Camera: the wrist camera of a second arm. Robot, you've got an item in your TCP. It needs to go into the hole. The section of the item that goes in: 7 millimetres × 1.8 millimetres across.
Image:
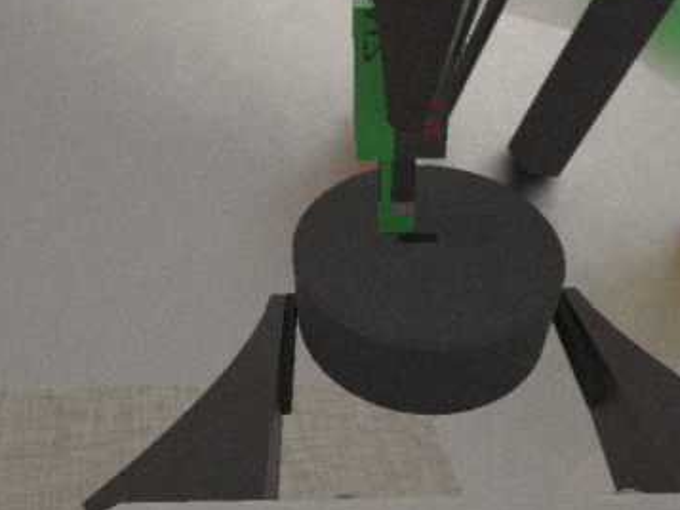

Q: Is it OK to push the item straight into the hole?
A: No. Tilt the item's tail end 8 degrees toward the camera, pivoting on its leading end. Shift the item 5 mm right and 2 mm toward the camera. Then guide it straight in.
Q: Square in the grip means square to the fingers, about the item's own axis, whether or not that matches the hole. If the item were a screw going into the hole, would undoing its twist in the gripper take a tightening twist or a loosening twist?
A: It would take a tightening twist of 20 degrees.
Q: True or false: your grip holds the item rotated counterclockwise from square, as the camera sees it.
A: True
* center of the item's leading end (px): (395, 229)
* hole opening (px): (418, 238)
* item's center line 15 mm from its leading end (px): (397, 161)
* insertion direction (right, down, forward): [0.03, 0.77, 0.64]
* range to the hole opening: 12.2 cm
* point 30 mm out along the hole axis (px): (430, 102)
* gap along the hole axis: 0 mm
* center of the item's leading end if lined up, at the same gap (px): (418, 237)
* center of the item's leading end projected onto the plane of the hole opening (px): (395, 230)
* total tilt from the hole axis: 9 degrees
